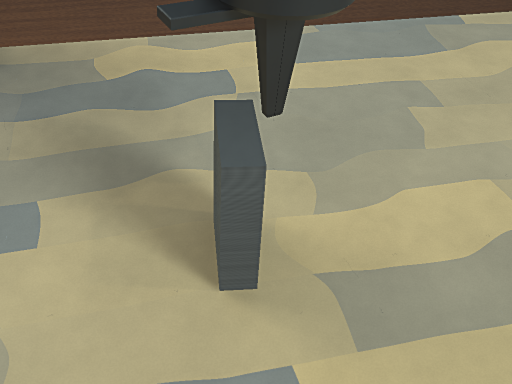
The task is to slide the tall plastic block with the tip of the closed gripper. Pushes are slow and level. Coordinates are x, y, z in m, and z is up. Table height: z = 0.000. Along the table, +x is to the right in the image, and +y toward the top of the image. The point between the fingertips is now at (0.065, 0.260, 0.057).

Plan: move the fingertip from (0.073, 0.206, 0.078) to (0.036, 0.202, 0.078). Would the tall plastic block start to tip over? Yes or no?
Yes

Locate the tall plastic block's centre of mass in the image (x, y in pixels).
(235, 195)
